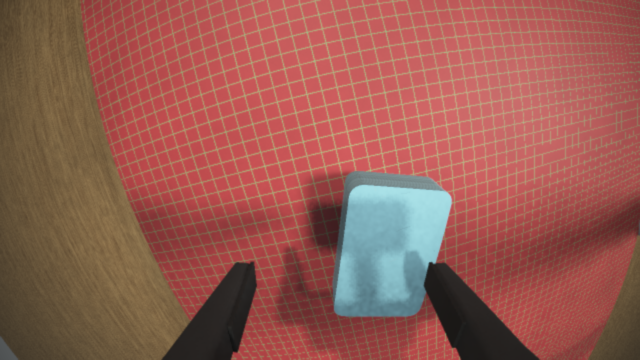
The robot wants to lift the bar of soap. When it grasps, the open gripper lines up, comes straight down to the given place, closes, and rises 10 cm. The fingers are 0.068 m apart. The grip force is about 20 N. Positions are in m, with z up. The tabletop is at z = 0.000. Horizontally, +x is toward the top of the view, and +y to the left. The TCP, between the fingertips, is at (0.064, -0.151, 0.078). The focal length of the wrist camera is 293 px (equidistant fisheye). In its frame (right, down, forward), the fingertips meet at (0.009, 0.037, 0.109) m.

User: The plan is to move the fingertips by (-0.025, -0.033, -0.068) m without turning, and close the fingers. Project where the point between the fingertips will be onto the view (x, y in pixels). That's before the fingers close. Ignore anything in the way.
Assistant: (384, 243)

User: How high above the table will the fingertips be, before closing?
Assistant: 0.010 m

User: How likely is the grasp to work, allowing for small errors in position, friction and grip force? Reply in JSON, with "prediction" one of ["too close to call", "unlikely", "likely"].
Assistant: {"prediction": "likely"}

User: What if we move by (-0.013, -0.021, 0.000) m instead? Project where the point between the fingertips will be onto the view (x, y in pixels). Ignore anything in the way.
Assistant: (390, 299)

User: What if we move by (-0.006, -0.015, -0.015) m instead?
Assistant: (373, 266)

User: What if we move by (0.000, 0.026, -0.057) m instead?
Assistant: (290, 215)

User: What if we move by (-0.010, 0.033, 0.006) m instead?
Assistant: (258, 303)

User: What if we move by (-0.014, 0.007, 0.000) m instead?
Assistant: (324, 303)

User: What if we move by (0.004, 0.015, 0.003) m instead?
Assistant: (302, 271)

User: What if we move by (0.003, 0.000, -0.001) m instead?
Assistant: (342, 268)

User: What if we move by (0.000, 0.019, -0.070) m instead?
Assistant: (303, 206)
